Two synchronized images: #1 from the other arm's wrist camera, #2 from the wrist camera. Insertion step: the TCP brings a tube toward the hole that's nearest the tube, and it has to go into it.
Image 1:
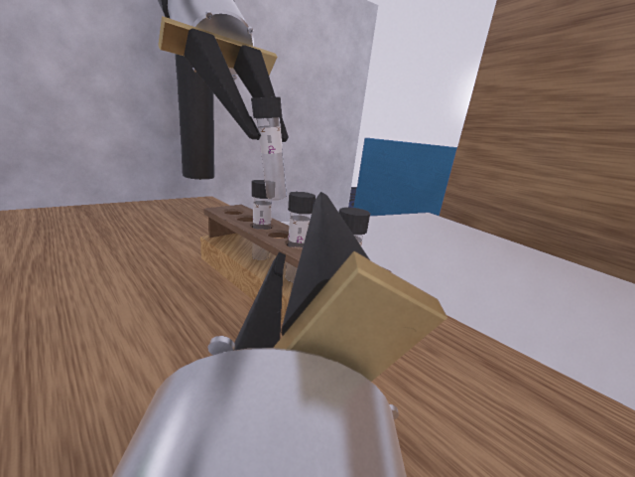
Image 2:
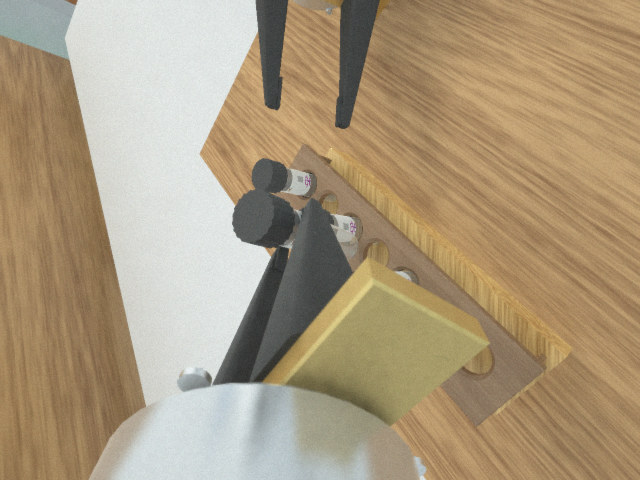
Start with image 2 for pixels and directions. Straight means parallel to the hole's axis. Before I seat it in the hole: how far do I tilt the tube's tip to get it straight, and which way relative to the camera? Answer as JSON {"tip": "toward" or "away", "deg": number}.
{"tip": "toward", "deg": 8}
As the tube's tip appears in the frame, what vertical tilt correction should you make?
Tip tilted up
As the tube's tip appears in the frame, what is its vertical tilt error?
Tip tilted down
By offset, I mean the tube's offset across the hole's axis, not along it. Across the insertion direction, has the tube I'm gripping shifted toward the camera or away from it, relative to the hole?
It has shifted toward the camera.
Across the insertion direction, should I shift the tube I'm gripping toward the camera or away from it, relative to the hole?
I should shift it away from the camera.
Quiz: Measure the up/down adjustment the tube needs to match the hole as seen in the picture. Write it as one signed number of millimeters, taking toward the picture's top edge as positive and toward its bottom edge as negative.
-5 mm
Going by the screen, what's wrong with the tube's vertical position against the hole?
It's high
